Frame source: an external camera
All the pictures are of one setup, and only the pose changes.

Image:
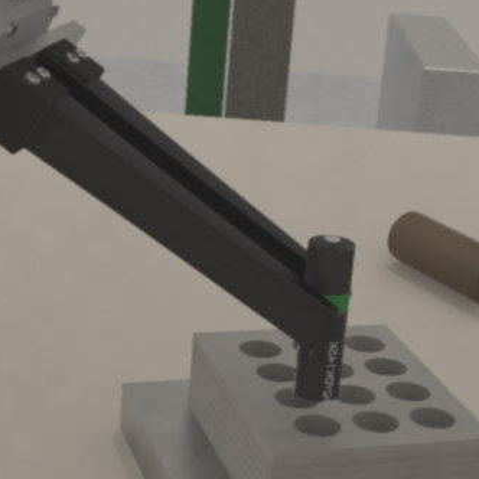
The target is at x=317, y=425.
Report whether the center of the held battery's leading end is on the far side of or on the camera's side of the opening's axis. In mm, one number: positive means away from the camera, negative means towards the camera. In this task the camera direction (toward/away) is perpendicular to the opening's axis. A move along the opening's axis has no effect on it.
+0.3
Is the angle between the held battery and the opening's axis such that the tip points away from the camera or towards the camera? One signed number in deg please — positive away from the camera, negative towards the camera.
0
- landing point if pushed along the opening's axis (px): x=312, y=424
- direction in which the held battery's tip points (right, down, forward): [-0.08, 0.94, 0.33]
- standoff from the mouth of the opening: 11.0 mm

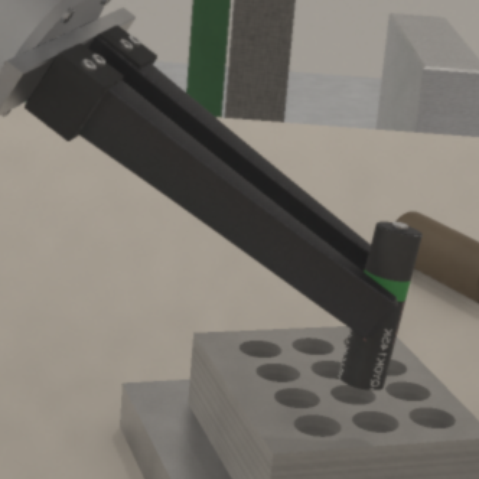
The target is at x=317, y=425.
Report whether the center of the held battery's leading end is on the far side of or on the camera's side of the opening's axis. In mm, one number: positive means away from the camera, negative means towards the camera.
-2.3
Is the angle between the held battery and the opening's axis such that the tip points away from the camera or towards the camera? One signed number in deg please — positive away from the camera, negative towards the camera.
-6
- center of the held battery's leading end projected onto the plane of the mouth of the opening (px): x=354, y=433
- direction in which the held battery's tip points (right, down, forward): [-0.21, 0.95, 0.23]
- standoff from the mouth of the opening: 17.5 mm

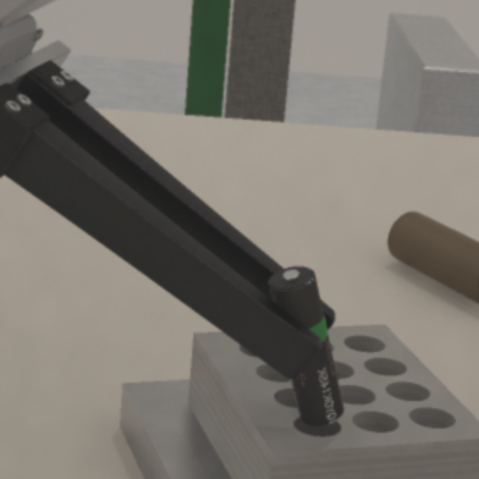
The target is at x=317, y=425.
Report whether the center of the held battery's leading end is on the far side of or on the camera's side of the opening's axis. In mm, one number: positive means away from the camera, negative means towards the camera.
+1.7
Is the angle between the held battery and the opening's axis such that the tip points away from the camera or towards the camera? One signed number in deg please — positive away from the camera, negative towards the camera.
+10
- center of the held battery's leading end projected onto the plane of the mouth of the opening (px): x=320, y=423
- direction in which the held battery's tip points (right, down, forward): [0.20, 0.87, 0.45]
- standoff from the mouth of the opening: 3.6 mm

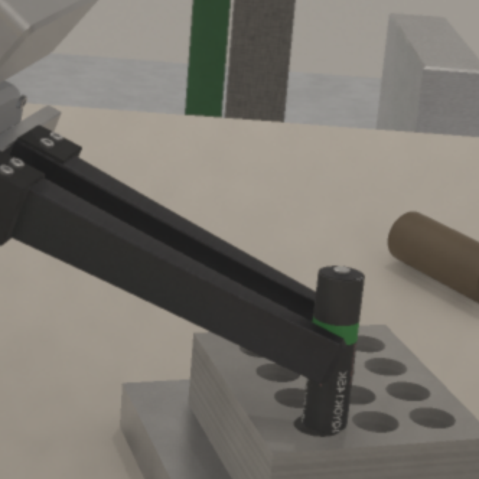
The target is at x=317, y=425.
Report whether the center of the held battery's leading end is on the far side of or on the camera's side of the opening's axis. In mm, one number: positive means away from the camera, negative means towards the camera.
-0.5
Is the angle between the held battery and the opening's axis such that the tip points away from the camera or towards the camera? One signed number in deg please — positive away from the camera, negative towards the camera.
-2
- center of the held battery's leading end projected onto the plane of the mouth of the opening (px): x=324, y=427
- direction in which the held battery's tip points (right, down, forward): [-0.09, 0.95, 0.30]
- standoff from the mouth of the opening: 1.3 mm

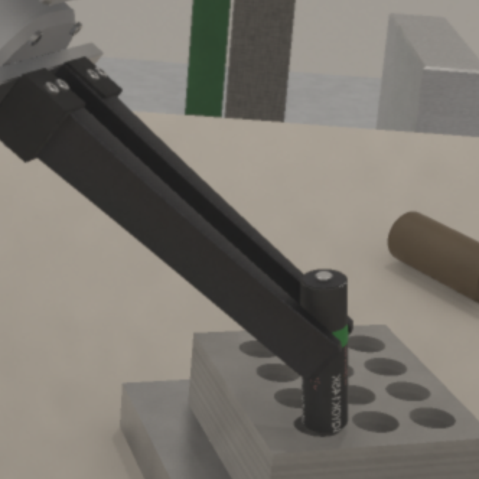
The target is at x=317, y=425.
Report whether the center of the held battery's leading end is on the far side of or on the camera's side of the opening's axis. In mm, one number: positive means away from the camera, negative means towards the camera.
-0.7
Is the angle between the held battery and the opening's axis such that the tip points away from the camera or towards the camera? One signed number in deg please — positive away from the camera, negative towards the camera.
+6
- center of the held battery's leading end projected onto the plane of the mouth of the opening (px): x=324, y=427
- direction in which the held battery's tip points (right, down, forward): [0.03, 0.91, 0.42]
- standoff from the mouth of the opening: 2.1 mm

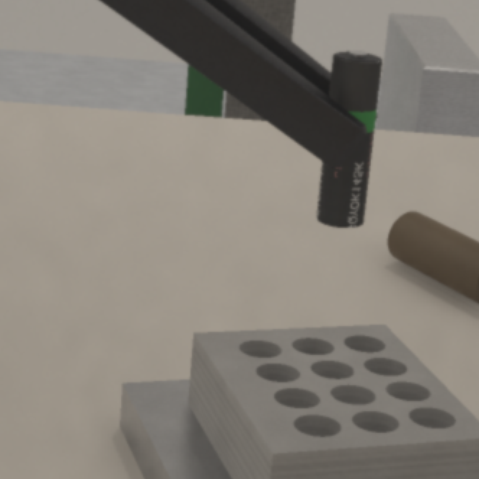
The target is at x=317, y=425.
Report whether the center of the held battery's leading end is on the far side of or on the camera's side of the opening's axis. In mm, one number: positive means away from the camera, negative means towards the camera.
0.0
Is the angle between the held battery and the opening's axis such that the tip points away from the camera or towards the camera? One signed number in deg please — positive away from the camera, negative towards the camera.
0
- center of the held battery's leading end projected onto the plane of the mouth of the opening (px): x=317, y=425
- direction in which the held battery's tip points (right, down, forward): [-0.08, 0.94, 0.33]
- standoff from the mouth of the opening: 67.9 mm

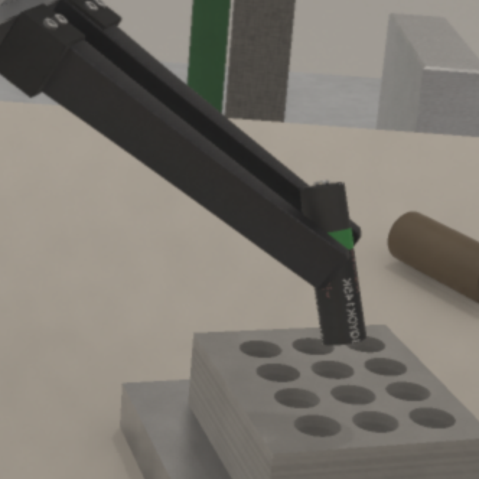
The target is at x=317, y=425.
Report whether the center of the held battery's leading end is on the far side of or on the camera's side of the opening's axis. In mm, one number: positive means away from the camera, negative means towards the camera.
+11.4
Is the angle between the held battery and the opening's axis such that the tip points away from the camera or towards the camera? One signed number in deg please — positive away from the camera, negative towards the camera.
-14
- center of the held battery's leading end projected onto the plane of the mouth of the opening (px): x=336, y=411
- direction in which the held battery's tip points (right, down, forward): [0.15, 0.99, 0.07]
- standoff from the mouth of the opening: 24.7 mm

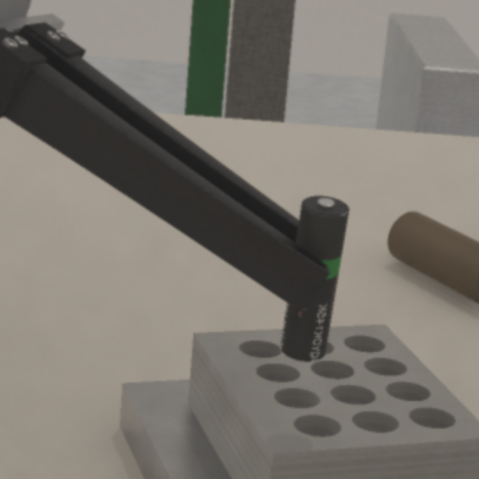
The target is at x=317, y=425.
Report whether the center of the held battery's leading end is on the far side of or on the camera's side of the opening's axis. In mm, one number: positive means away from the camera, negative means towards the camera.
+0.8
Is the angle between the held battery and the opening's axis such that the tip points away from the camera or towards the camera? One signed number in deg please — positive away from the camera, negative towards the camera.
+7
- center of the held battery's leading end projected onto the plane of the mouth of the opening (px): x=295, y=421
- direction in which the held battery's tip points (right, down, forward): [-0.12, 0.89, 0.44]
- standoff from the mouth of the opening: 24.6 mm
